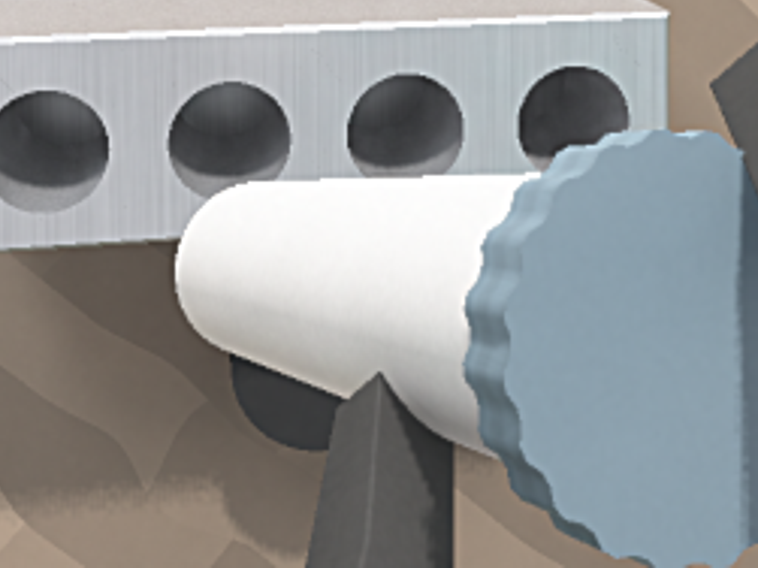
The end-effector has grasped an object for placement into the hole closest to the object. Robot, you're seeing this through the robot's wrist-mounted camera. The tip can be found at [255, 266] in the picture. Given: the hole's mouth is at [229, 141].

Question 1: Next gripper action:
Tilt the object's rear end 13° left and 16° down in the image, pivoting on its tip. Shift the object 0.0021 m left and 0.0033 m down in the image. Then slide it straight in.
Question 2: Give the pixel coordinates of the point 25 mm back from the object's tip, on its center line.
[302, 274]
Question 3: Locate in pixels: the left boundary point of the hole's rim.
[167, 145]
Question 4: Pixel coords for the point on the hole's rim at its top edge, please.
[229, 81]
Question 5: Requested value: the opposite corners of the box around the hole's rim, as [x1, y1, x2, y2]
[168, 81, 290, 201]
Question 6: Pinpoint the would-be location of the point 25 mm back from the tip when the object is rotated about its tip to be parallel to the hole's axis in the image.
[262, 329]
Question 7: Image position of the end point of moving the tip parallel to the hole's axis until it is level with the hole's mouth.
[239, 126]
